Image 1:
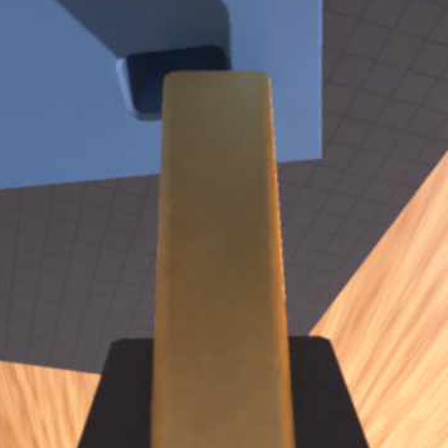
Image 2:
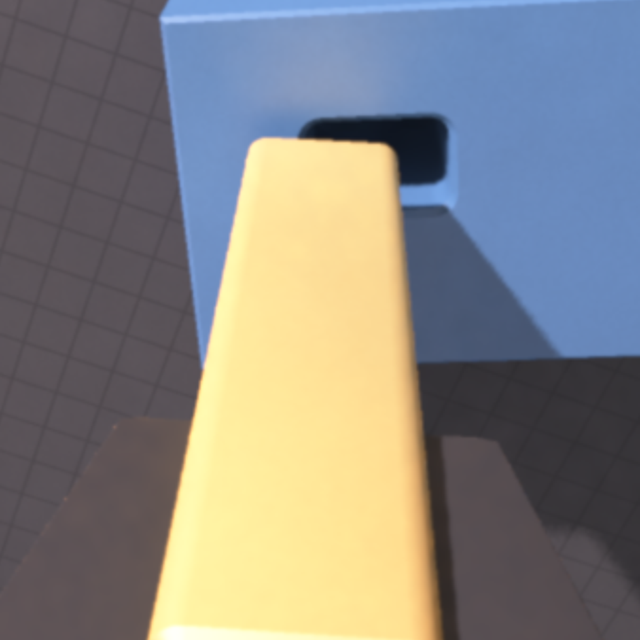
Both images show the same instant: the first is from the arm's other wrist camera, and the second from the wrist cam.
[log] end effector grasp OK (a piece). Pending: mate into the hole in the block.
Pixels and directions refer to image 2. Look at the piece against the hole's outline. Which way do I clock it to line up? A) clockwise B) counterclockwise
B
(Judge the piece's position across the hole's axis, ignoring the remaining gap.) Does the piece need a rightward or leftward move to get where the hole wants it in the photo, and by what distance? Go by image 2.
Rightward, 7.7 mm
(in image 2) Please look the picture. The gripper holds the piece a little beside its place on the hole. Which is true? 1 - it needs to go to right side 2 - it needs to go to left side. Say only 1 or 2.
1
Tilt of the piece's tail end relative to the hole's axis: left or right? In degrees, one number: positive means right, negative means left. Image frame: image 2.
0
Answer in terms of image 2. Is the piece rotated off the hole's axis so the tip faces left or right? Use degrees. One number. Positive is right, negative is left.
0
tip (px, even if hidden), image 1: (217, 97)
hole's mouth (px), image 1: (177, 84)
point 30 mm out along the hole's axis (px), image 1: (174, 202)
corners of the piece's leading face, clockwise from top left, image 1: (169, 72), (263, 71), (261, 121), (173, 122)
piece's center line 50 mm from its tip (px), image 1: (220, 317)
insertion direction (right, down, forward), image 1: [-0.02, -0.88, 0.48]
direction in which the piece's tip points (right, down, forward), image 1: [-0.02, -0.88, 0.48]
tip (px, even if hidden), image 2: (321, 184)
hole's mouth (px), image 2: (378, 168)
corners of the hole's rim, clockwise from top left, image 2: (302, 125), (449, 118), (451, 210), (309, 216)
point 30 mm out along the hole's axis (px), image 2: (384, 281)
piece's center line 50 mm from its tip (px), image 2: (308, 419)
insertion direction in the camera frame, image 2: [0.04, -0.38, 0.92]
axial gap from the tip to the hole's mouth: 0.46 cm
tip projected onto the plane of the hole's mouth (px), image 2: (322, 169)
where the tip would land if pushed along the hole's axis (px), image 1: (216, 81)
